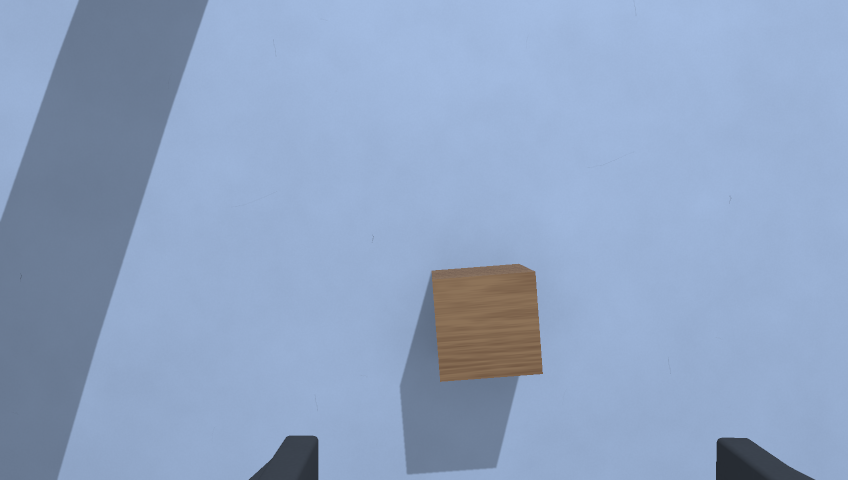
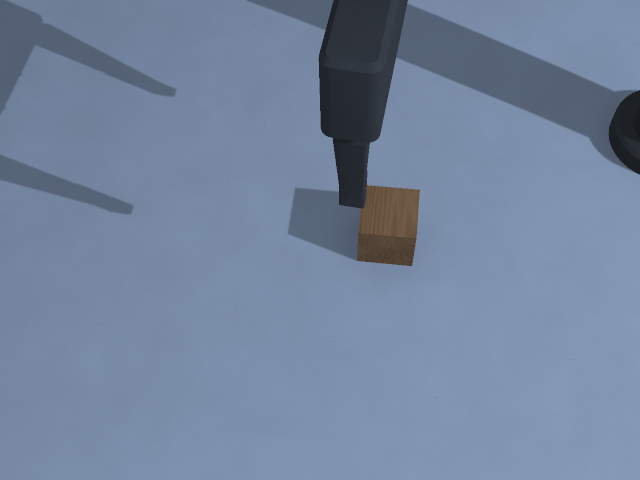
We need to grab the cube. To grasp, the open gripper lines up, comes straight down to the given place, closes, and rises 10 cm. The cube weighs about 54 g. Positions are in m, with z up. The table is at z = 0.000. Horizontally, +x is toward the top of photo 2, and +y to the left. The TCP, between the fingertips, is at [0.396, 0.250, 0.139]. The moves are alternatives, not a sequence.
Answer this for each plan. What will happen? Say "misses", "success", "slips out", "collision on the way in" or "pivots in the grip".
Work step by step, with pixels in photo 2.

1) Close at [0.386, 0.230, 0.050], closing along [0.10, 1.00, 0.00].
Open fingertips: [320, 206] and [459, 216]
Their height above the table: 0.050 m
Way in: clear.
Between the pads: nothing. They close 0.005 m short of it.
Answer: misses

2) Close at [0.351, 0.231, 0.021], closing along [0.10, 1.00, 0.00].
Open fingertips: [321, 264] and [458, 275]
Their height above the table: 0.021 m
Way in: clear.
Between the pads: nothing. They close 0.009 m to the side of it.
Answer: misses

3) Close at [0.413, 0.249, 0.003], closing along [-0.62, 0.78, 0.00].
Open fingertips: [313, 250] and [410, 181]
Their height above the table: 0.003 m
Way in: clear.
The fingers overlap it by 0.042 m from their tips.
They meet a corner or a slope.
That's too steep for friction to hold.
Answer: slips out

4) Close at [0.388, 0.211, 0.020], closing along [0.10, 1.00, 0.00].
Open fingertips: [345, 225] and [479, 234]
Their height above the table: 0.020 m
Way in: clear.
The fingers overlap it by 0.025 m from their tips.
Width at the pads: 0.044 m
Once gripped, the pads press on it head-on.
Weight: about 54 g
Center of mass: [388, 225], 0.001 m horizontally from the middle of where it's gripped
The pads can hold that.
Answer: success

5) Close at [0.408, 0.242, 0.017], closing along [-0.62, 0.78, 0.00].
Open fingertips: [321, 246] and [420, 176]
Their height above the table: 0.017 m
Way in: clear.
The fingers overlap it by 0.027 m from their tips.
They meet a corner or a slope.
That's too steep for friction to hold.
Answer: slips out

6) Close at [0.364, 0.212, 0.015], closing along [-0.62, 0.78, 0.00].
Open fingertips: [360, 297] and [461, 222]
Their height above the table: 0.015 m
Way in: clear.
The fingers overlap it by 0.030 m from their tips.
They meet a corner or a slope.
That's too steep for friction to hold.
Answer: slips out

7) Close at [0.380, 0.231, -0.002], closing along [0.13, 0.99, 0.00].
Open fingertips: [321, 245] and [451, 259]
Their height above the table: -0.002 m
Way in: a finger hits the table at [319, 251].
Answer: collision on the way in
